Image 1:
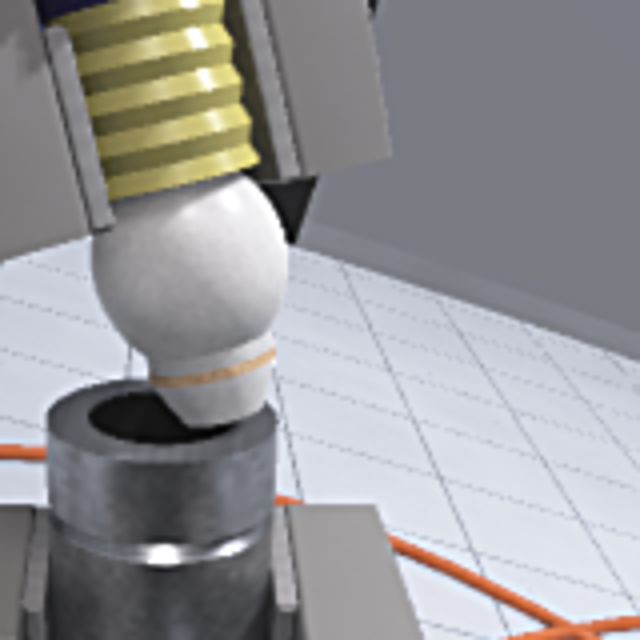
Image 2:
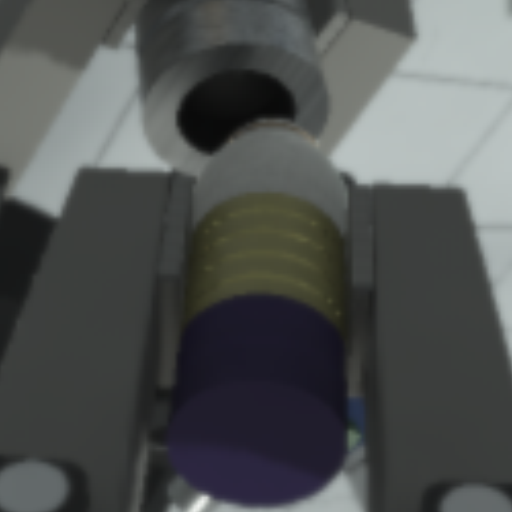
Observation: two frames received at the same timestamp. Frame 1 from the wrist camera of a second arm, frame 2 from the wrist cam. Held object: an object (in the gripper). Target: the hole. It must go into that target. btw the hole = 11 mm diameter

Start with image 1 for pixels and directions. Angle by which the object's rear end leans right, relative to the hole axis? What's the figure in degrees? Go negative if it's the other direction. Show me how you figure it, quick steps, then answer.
Tip at (223, 412)
30 mm back along its center line: (132, 21)
If it were straight, that would be at (233, 11)
The difference has a component of 102.0 px left
At about 14.16 px/mm, that's 102.0 / 14.16 = 7.2 mm
Its rear end leans asin(7.2 / 30) = 14° that way, so its tip points right
So: -14

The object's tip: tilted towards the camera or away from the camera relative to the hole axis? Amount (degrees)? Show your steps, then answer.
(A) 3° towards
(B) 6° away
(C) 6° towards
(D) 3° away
If it were straight, the object would be seen about 69° from end-on
It's seen about 75° from end-on
Its rear end leans 75 - 69 = 6° away from the camera, so its tip points towards the camera
So: C

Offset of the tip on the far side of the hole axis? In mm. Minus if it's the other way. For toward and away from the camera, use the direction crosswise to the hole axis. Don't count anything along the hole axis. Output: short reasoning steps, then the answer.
Image 1: tip at (223, 412), hole at (162, 416)
Image 2: tip at (273, 145), hole at (236, 115)
Let g be the gap along the axis, d the offset away from image 1's camera, and s the offset to the right in image 1
s ≈ 4.7 mm
In image 1 it looks 0.3 mm out along the axis: 0.93 g + 0.37 d - 0.01 s = 0.3
In image 2 it looks 3.4 mm out along the axis: 0.69 g - 0.6 d + 0.41 s = 3.4
Solving: g = 0.9 mm, d = -1.4 mm
So: -1.4

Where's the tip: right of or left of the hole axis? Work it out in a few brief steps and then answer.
Tip at (223, 412), hole at (162, 416)
Gap along the axis ≈ 1.0 mm
Pushed straight in, it lands at (223, 424)
Its miss has a component of 61.1 px right
Scale that way ≈ 13.06 px/mm
Offset = 61.1 / 13.06 = 4.7 mm
So: right

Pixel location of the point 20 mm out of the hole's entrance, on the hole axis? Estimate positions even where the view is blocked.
(165, 159)

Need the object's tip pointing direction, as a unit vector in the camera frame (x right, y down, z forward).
[0.23, 0.93, 0.29]

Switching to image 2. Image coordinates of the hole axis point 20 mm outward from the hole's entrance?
(262, 274)

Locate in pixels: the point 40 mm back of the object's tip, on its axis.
(257, 437)

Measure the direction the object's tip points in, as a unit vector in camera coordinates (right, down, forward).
[0.03, -0.53, 0.85]

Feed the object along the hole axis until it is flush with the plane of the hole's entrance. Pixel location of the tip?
(272, 138)

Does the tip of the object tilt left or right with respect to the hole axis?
right

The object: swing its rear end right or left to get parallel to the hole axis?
right
